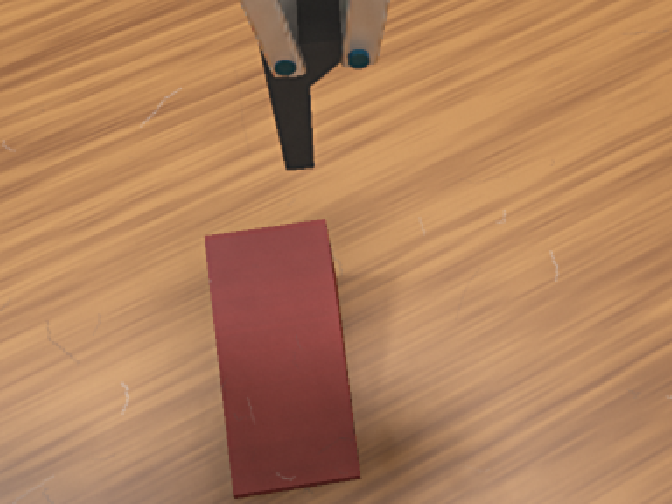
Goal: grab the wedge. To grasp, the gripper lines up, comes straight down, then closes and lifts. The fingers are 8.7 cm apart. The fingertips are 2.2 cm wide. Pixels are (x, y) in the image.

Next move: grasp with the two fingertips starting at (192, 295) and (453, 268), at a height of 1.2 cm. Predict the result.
It's held firmly, and lifts cleanly.
